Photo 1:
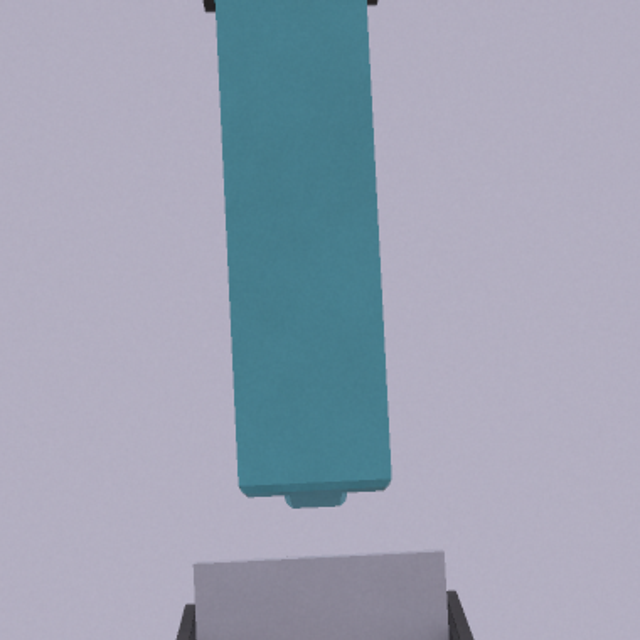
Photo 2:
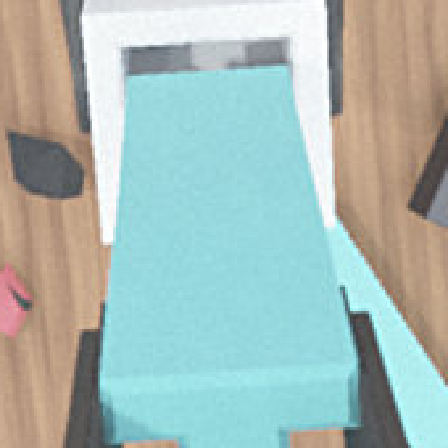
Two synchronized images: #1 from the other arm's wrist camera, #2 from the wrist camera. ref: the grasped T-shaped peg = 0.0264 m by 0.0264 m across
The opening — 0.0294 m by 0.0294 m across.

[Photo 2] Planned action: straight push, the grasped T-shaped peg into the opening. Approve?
Yes. It's lined up and straight, so slide it straight in.
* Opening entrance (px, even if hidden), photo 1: (319, 564)
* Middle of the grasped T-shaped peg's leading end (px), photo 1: (316, 499)
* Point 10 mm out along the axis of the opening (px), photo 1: (316, 510)
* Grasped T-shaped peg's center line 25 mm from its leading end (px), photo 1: (309, 364)
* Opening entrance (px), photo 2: (211, 125)
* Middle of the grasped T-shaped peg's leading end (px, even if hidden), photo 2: (212, 145)
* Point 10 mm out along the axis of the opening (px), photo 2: (212, 142)
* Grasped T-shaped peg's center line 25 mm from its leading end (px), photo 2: (216, 193)
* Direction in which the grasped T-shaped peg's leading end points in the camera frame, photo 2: [-0.03, -0.38, 0.93]
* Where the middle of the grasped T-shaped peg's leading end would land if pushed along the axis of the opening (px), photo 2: (211, 125)
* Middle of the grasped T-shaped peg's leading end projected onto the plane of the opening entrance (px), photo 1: (319, 564)
